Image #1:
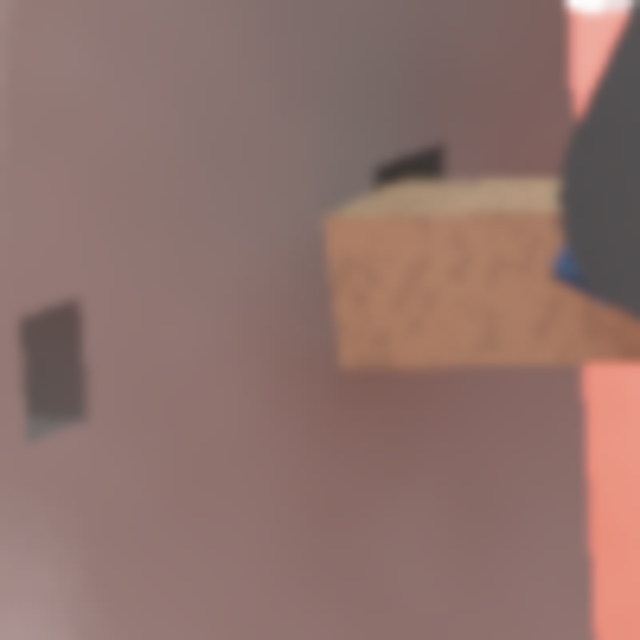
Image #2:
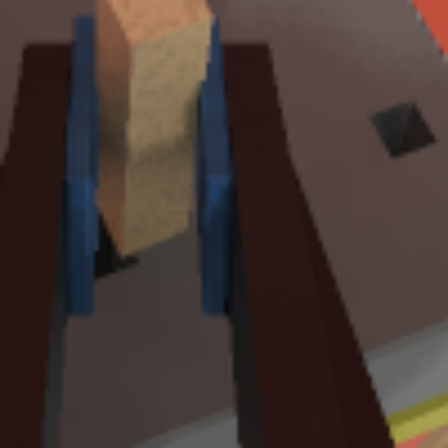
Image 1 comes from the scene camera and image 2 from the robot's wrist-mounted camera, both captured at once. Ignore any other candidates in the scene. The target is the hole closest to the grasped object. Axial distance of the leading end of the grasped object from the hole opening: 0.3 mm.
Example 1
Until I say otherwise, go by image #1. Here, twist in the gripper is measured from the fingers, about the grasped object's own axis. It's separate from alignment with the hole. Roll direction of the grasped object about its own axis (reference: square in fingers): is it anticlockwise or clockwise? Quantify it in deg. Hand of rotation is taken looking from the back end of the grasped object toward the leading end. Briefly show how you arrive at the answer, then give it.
Across its leading end, its midline runs from x=357, y=200 to x=375, y=349
Square in the fingers, that would run from x=372, y=200 to x=360, y=350
So it's rolled about 25° anticlockwise
Answer: 25° anticlockwise
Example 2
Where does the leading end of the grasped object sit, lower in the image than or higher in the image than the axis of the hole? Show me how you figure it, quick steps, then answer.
Leading end at x=366, y=275, hole at x=412, y=234
Gap along the axis ≈ 0.3 mm
Pushed straight in, it lands at x=360, y=275
Its miss has a component of 41.6 px toward the bottom of the picture
Scale that way ≈ 19.56 px/mm
Offset = 41.6 / 19.56 = 2.1 mm
Answer: Lower
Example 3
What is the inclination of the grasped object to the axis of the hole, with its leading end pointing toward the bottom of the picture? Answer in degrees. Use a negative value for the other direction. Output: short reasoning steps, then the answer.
Leading end at x=366, y=275
10 mm back along its center line: x=551, y=270
If it were straight, that would be at x=552, y=278
The difference has a component of 8.0 px toward the top of the picture
At about 20.22 px/mm, that's 8.0 / 20.22 = 0.4 mm
Its back end leans asin(0.4 / 10) = 2° that way, so its leading end points toward the bottom of the picture
Answer: 2
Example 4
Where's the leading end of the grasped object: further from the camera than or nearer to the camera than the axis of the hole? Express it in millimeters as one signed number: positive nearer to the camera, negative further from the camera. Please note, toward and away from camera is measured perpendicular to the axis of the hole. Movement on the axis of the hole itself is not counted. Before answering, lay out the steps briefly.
Image #1: leading end at x=366, y=275, hole at x=412, y=234
Image #2: leading end at x=139, y=212, hole at x=89, y=242
Let g be the gap along the axis, d the offset away from image #1's camera, and s the offset downward in image #1
s ≈ 2.1 mm
In image #1 it looks -2.2 mm out along the axis: 0.91 g + 0.42 d = -2.2
In image #2 it looks 5.5 mm across the axis (right is positive): -0.99 d - 0.15 s = 5.5
Solving: g = 0.3 mm, d = -5.9 mm
Answer: 5.9
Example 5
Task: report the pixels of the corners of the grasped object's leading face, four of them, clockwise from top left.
x=323, y=217, x=391, y=184, x=408, y=331, x=341, y=368
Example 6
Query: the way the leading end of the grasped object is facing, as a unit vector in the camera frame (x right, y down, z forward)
[-0.77, -0.01, 0.63]
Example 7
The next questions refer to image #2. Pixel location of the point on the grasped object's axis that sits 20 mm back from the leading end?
x=145, y=120
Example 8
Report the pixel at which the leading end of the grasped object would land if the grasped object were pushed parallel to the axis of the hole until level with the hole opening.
x=139, y=214
